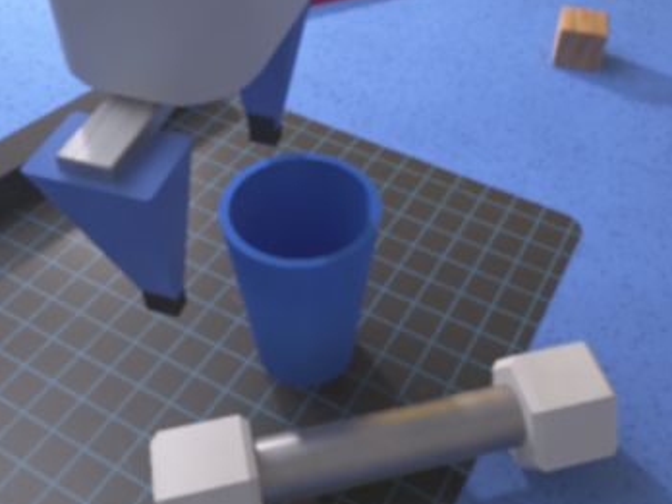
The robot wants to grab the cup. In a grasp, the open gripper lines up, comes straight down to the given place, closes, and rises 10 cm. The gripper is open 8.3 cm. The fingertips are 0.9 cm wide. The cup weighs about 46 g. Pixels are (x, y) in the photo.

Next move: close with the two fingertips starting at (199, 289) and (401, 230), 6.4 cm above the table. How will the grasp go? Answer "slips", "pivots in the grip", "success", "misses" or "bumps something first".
success
